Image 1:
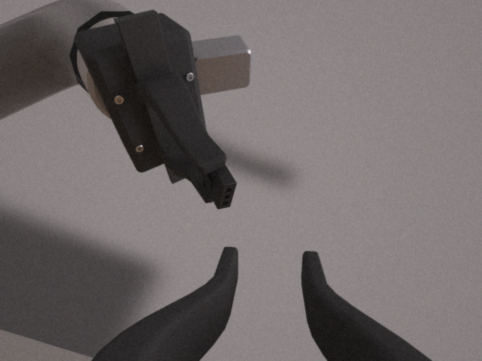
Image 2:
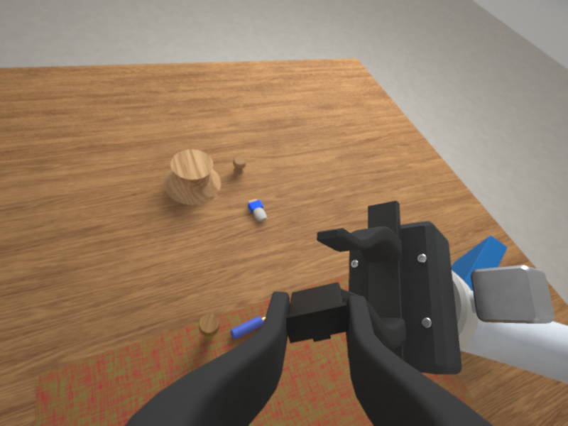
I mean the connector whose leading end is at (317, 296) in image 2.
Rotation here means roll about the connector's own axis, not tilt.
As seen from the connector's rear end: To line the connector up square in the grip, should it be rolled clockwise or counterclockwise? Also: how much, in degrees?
clockwise, 16°
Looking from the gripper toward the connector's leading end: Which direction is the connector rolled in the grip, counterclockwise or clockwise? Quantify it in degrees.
counterclockwise, 16°
